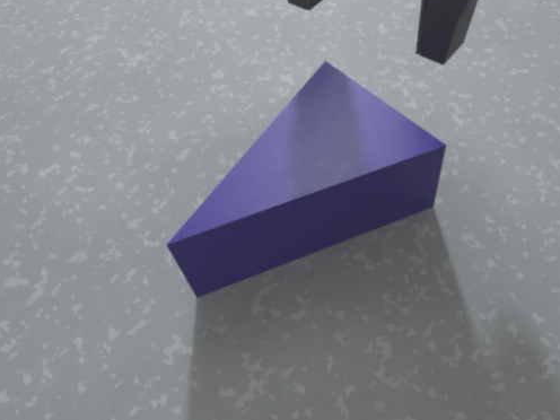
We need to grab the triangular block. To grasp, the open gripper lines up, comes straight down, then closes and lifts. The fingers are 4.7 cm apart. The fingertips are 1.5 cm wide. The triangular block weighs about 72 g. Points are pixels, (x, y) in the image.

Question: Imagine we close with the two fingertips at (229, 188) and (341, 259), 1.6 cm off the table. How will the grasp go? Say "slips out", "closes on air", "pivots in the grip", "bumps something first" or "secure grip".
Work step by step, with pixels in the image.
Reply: Way in: clear.
The fingers overlap it by 1.8 cm from their tips.
Width at the pads: 2.7 cm
Once gripped, the pads press on it about 20° from head-on.
Weight: about 72 g
Center of mass: (322, 174), 2.2 cm horizontally from the middle of where it's gripped
The pads can hold that.
Answer: secure grip
